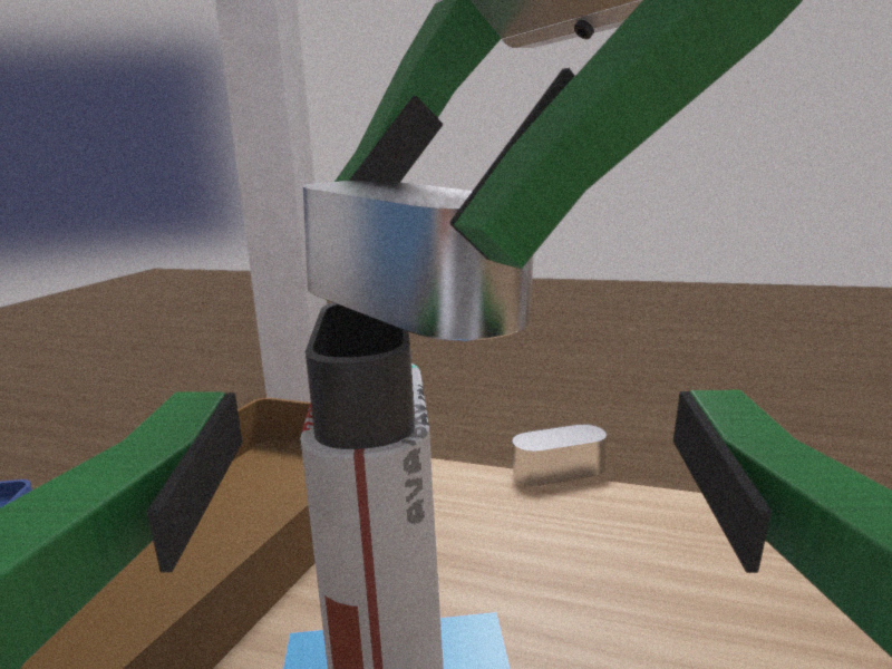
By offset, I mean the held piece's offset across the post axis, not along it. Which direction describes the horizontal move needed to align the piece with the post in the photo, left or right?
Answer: Left

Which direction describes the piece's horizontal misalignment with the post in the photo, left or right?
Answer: Right

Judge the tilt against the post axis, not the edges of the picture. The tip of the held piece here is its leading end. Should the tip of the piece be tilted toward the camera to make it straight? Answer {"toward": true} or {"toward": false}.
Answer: {"toward": true}

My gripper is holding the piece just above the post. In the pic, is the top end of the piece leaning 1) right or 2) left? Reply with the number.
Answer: 1

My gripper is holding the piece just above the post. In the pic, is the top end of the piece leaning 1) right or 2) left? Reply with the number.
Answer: 1

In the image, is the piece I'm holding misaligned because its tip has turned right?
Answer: No
